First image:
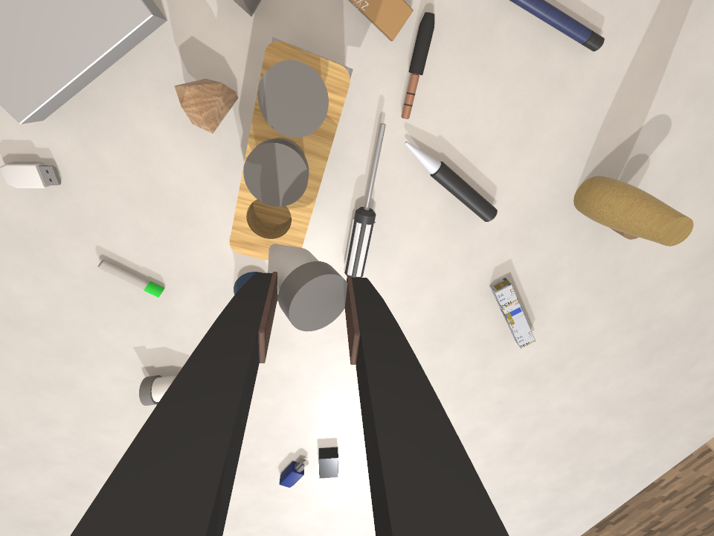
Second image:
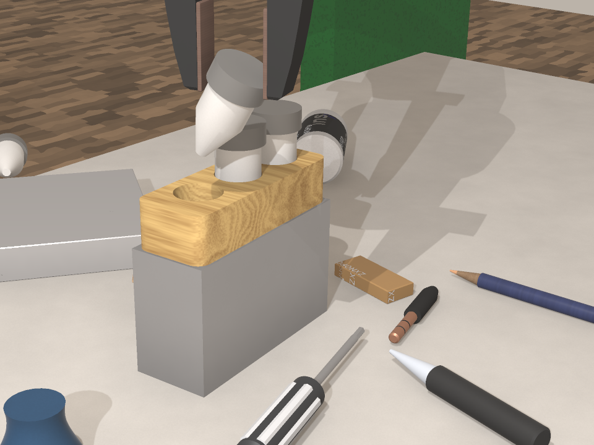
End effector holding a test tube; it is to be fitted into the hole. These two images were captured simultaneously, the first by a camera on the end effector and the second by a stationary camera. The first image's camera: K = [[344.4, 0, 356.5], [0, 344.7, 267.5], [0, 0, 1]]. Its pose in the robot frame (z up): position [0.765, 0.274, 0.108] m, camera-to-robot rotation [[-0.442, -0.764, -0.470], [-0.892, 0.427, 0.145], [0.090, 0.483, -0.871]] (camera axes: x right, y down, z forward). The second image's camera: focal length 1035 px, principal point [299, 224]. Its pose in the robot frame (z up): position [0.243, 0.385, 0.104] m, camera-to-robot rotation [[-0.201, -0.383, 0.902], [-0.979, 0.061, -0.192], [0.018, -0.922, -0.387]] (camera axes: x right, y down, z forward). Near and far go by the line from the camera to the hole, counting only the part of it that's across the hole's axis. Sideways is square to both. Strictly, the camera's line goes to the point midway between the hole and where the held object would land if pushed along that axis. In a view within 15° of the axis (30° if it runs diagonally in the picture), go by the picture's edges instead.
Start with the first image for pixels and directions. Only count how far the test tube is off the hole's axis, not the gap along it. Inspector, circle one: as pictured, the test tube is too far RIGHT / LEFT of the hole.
Right
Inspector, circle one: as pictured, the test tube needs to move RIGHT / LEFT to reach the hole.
Left
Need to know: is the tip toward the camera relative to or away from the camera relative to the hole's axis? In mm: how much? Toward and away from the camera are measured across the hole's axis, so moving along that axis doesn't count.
5 mm away
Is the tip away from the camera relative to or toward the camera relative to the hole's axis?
away
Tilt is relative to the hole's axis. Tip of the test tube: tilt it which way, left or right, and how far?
28° to the right
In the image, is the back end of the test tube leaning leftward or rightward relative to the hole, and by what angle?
Rightward, 28°
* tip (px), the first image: [274, 249]
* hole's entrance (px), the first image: [269, 218]
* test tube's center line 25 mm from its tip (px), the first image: [295, 273]
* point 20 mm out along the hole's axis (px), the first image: [264, 232]
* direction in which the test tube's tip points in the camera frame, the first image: [-0.55, -0.49, 0.67]
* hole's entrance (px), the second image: [198, 192]
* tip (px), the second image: [201, 152]
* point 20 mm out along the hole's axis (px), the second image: [197, 153]
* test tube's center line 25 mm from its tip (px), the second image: [222, 111]
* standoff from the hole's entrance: 23 mm
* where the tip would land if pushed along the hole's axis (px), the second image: [202, 198]
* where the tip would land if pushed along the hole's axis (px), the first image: [279, 231]
